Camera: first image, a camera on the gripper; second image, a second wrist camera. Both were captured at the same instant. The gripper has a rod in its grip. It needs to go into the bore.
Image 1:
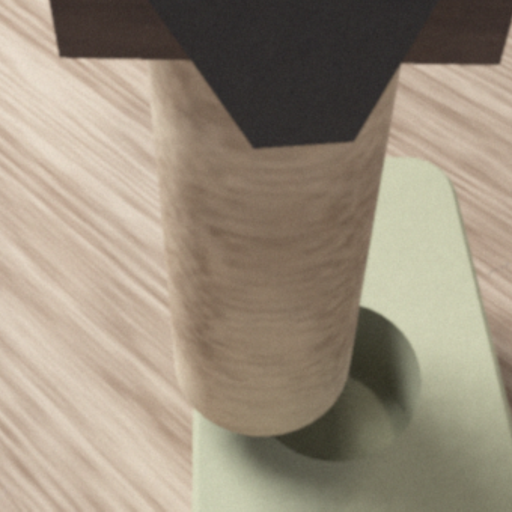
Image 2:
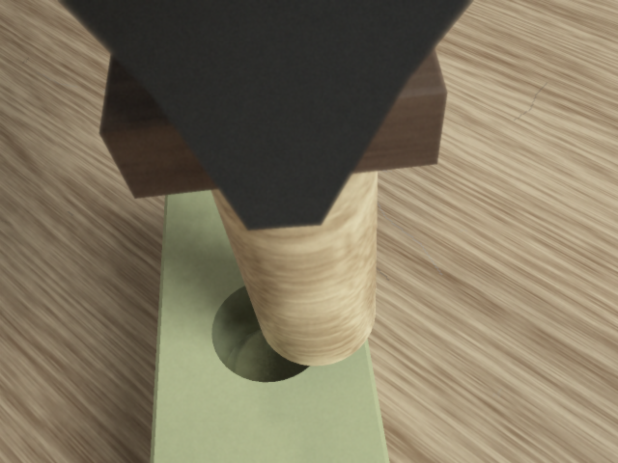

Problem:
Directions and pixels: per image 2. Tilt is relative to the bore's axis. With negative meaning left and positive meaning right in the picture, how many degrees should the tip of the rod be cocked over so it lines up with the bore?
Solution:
-4.0°
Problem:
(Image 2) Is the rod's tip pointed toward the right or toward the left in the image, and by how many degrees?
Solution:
Toward the right, 4.0°
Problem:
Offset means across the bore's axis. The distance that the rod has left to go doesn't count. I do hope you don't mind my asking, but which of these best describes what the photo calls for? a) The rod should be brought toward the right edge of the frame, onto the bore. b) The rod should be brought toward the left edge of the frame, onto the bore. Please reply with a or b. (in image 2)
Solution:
b
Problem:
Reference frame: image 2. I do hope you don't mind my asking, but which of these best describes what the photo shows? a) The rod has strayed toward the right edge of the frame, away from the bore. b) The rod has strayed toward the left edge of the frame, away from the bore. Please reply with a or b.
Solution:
a
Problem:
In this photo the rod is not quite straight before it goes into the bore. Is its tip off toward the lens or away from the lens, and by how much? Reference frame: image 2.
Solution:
Away from the lens, 4.6°
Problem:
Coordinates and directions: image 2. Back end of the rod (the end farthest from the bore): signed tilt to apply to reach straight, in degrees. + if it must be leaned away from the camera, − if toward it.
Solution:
4.6°
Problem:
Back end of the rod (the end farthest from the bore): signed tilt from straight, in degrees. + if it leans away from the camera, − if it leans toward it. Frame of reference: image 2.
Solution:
-4.6°
